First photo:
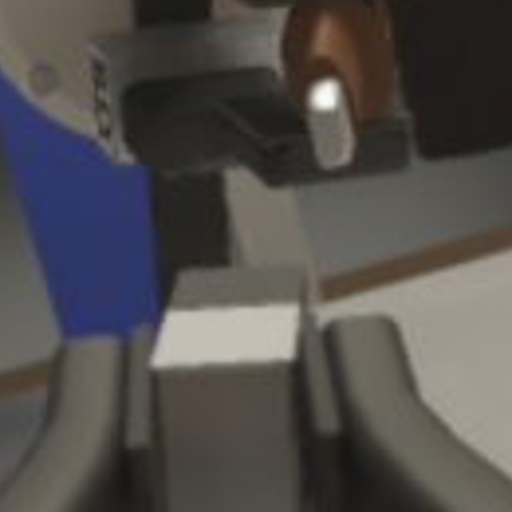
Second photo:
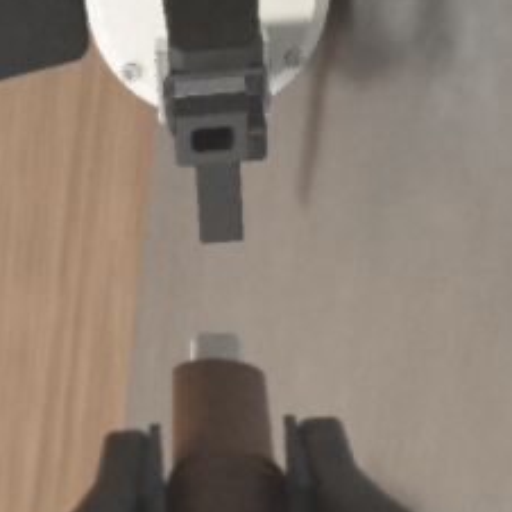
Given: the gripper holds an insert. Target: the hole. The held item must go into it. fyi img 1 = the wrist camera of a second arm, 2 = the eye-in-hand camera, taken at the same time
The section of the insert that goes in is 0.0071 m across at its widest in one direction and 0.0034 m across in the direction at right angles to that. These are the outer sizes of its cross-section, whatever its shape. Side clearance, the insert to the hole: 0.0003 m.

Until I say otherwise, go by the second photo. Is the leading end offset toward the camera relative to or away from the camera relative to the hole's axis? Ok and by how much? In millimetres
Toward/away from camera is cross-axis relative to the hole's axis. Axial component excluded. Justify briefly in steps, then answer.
The second photo: leading end at [216, 341], hole at [213, 139]
The first photo: leading end at [328, 135], hole at [248, 349]
Let g be the gap along the axis, d the offset away from the second photo's camera, and s the offset to the right in the second photo
s ≈ -1.6 mm
In the second photo it looks 26.7 mm out along the axis: 0.34 g + 0.94 d + 0.01 s = 26.7
In the first photo it looks 3.7 mm across the axis (right is positive): 0.97 d + 0.24 s = 3.7
Solving: g = 66.9 mm, d = 4.2 mm
Final answer: 4.2 mm away

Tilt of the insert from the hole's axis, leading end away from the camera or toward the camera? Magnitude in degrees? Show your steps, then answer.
Leading end at [216, 341]
30 mm back along its center line: [223, 457]
If it were straight, that would be at [223, 457]
The difference has a component of 0.0 px toward the camera
At about 6.92 px/mm, that's 0.0 / 6.92 = 0.0 mm
Its tail end leans asin(0.0 / 30) = 0° that way
Final answer: 0°

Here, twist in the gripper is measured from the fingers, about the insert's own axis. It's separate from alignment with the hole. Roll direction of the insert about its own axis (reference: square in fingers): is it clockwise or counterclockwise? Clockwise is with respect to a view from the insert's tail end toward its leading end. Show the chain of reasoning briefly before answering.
Across its leading end, its midline runs from [197, 339] to [236, 342]
Square in the fingers, that would run from [197, 342] to [236, 339]
So it's rolled about 9° clockwise
Final answer: Clockwise

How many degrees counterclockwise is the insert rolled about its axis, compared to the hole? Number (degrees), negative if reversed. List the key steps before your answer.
Across its leading end, its midline runs from [197, 339] to [236, 342]
Matched to the hole, that would run from [197, 342] to [236, 339]
So it's rolled about 9° clockwise
Final answer: -9

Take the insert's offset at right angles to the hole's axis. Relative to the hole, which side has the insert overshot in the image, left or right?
Left

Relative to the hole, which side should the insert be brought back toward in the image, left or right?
Right
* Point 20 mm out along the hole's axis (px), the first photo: [262, 277]
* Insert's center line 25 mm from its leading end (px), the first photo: [334, 86]
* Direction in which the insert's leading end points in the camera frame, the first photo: [-0.13, 0.37, -0.92]
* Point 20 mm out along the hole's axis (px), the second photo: [216, 183]
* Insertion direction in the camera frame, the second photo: [0.02, -0.60, 0.80]
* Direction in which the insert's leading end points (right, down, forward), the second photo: [0.02, -0.60, 0.80]
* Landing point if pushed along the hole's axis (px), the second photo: [206, 163]
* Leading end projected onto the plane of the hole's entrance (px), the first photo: [305, 326]

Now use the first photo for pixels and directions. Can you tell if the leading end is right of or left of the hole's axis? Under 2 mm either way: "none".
Right

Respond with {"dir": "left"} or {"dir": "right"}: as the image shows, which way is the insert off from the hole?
{"dir": "right"}
